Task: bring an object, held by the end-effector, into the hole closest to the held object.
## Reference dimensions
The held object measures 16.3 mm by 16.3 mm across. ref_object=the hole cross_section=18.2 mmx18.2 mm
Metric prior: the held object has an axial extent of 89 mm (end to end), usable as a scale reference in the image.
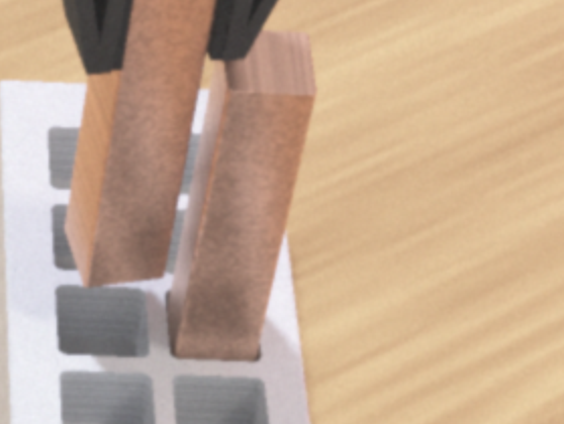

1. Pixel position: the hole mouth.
[102, 320]
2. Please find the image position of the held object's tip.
[114, 252]
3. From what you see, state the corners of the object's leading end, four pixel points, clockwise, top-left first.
[63, 226], [143, 217], [165, 278], [84, 288]
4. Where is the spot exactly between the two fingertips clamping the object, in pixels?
[154, 37]
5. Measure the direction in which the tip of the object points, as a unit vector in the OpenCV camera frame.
[-0.09, 0.72, 0.68]
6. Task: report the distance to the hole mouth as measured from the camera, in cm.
59.1 cm
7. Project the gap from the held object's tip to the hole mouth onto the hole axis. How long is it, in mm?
15 mm
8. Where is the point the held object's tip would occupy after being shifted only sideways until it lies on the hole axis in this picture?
[110, 270]
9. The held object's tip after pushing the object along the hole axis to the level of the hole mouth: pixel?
[105, 302]
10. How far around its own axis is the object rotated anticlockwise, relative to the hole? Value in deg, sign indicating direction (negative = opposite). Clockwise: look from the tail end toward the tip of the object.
+12
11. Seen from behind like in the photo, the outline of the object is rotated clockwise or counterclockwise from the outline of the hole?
counterclockwise
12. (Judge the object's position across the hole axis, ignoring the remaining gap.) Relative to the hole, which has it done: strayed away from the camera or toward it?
away
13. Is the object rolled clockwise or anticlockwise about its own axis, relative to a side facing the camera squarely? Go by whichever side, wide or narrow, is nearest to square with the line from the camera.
Anticlockwise
